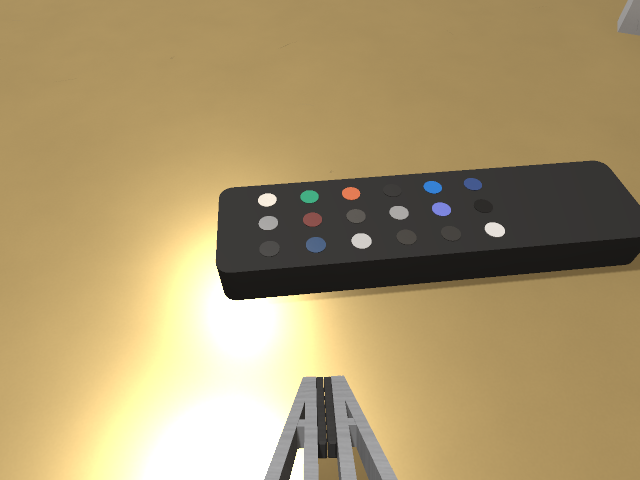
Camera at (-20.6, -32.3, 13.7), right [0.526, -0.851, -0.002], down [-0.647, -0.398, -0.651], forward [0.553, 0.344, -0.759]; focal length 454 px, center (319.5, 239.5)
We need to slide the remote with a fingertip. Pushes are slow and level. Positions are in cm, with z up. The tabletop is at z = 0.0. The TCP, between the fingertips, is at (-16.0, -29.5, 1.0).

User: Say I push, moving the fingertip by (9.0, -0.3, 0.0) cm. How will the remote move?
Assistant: It slides along with almost no turn.

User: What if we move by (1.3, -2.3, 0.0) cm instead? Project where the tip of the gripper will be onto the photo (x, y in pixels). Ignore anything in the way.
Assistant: (416, 387)

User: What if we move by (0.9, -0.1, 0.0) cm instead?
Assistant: (342, 360)

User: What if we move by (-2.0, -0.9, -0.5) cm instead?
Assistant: (314, 469)

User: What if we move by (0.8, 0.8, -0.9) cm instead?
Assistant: (314, 360)
